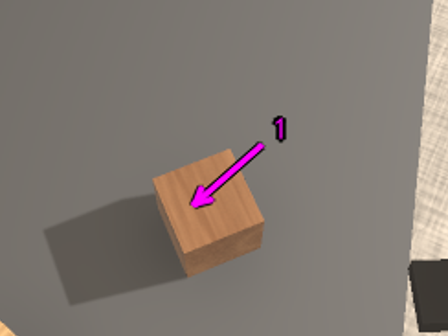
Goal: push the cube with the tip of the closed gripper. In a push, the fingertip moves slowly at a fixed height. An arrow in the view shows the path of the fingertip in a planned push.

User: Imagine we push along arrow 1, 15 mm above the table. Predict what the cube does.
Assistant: It slides, and turns counterclockwise by about 40° (seen from above).
